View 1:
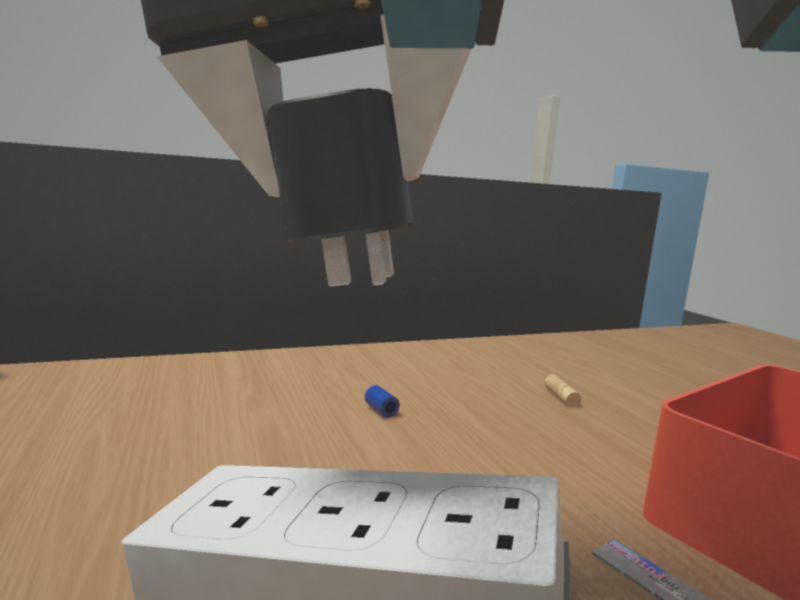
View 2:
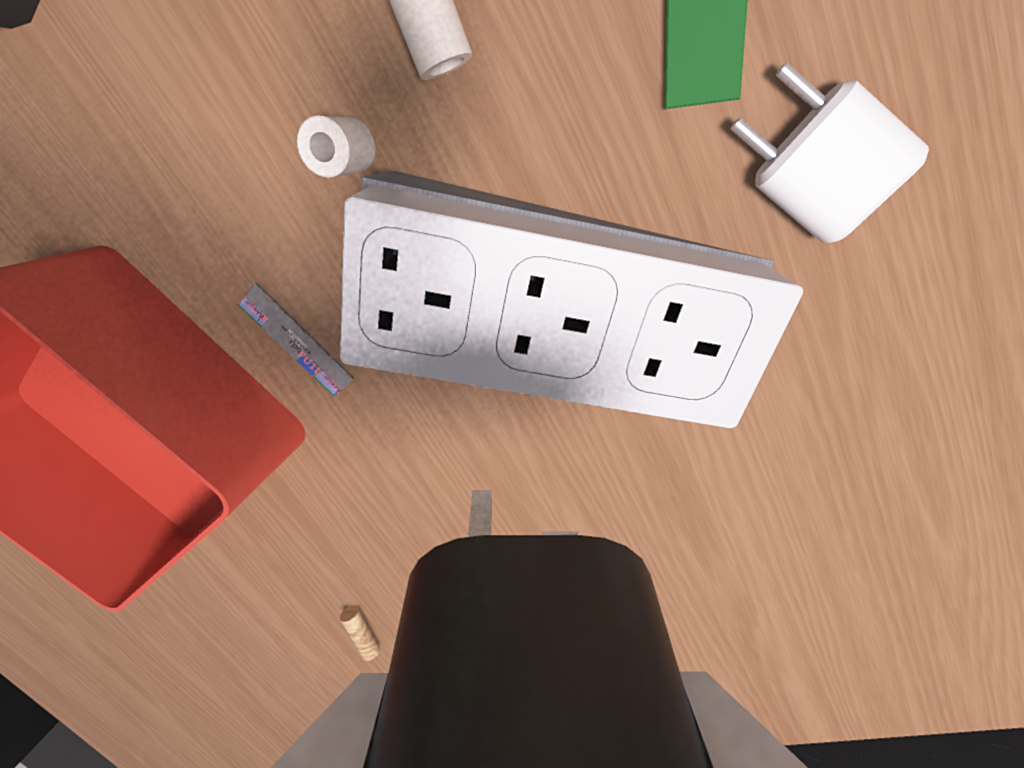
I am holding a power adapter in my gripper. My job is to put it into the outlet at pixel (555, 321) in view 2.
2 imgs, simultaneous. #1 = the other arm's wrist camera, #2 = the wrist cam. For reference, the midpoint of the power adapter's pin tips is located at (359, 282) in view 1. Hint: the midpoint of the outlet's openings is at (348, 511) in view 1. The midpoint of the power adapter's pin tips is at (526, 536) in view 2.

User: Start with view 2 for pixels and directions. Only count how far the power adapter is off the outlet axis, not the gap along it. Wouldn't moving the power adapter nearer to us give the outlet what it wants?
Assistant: Yes
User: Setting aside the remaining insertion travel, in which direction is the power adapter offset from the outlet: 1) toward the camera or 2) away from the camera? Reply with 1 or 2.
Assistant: 2
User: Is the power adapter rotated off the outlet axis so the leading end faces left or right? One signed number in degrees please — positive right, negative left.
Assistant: 0.0
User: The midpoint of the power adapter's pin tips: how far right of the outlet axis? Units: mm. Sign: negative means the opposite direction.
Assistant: -14
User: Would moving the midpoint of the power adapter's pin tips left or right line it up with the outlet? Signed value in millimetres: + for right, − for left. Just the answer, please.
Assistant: 14
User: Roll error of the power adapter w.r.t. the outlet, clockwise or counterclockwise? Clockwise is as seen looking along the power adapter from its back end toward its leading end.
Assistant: Counterclockwise
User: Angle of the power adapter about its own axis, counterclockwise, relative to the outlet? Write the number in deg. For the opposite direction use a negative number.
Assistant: 11.1
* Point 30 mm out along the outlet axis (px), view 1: (336, 435)
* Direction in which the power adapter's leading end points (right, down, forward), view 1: [0.13, 0.98, 0.15]
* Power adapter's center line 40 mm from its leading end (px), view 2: (533, 732)
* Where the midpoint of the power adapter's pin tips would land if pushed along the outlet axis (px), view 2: (520, 368)
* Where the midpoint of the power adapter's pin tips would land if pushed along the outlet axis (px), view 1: (387, 483)
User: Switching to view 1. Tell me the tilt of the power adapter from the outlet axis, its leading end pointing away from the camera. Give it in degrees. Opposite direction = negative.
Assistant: 0.0
